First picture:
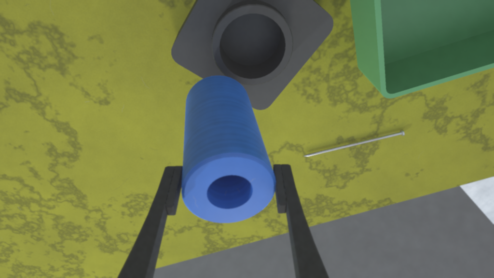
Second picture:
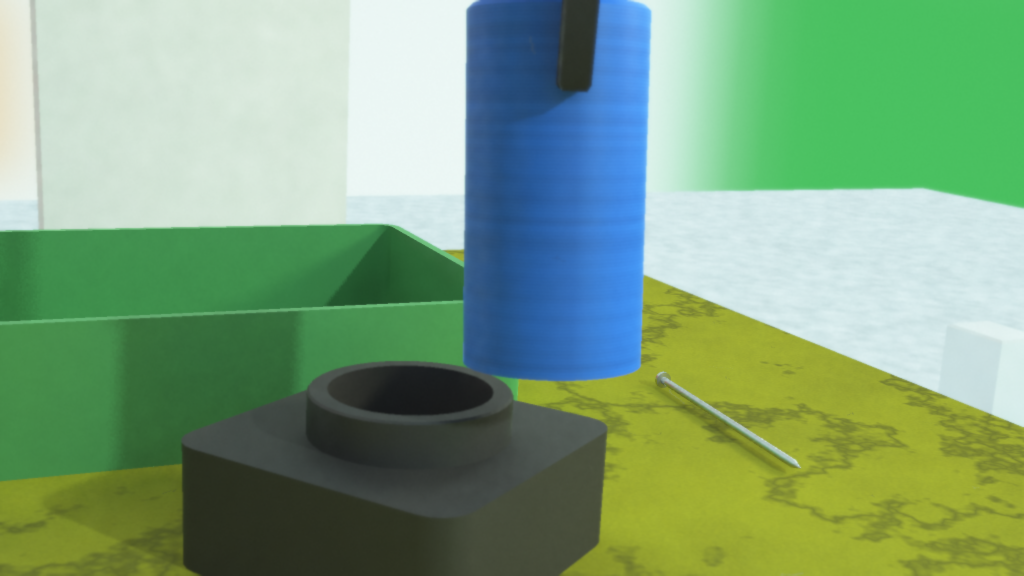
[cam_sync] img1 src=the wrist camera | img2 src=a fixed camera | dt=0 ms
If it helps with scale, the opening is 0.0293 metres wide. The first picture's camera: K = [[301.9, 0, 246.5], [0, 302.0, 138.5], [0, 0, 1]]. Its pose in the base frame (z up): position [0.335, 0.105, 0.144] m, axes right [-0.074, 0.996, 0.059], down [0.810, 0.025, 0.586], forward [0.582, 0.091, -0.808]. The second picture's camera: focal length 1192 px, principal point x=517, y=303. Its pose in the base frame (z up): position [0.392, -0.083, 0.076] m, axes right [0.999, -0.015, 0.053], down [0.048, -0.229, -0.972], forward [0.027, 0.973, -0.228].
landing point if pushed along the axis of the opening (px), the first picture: x=218, y=94

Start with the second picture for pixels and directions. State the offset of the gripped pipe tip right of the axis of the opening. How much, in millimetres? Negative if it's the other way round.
23.6

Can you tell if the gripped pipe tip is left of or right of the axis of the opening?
right
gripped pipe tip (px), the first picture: x=217, y=105
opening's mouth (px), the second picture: x=410, y=388
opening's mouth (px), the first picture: x=252, y=48
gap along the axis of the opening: 10.3 mm
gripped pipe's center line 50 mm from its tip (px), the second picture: x=557, y=49
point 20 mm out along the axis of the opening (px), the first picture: x=256, y=65
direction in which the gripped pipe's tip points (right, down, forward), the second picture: [-0.02, 0.99, 0.15]

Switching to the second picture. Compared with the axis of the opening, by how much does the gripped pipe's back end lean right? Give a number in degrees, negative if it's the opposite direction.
-2.0

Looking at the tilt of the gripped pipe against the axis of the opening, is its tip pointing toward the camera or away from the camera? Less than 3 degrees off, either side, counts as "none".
toward

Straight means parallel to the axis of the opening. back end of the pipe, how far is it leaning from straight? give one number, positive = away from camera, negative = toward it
+4.7°
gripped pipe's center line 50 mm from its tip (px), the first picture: x=227, y=177
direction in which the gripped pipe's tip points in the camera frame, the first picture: [-0.14, -0.56, 0.82]

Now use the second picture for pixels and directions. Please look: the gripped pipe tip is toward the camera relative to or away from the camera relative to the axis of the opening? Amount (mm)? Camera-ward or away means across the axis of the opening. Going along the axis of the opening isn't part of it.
toward, 14.8 mm

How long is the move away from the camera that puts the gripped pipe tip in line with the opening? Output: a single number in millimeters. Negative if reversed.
14.8
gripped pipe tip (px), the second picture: x=551, y=362
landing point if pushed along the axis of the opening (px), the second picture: x=547, y=422
